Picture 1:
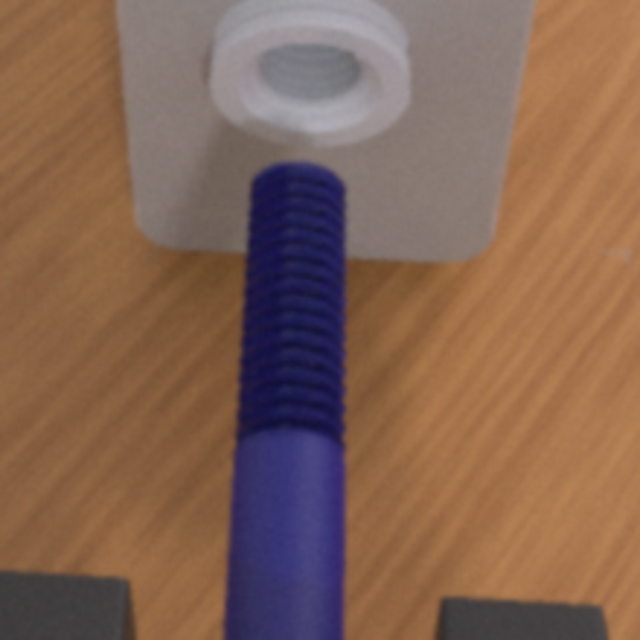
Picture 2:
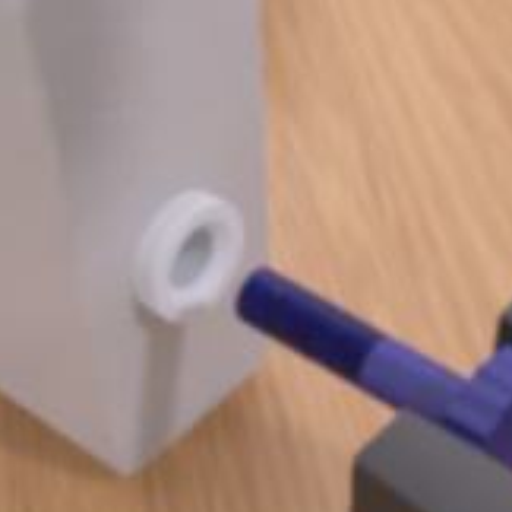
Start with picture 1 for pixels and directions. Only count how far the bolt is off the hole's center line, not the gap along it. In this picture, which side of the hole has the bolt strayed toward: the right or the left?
It has strayed toward the left.

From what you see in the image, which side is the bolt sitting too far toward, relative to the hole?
The left

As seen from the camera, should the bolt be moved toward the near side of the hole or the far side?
far
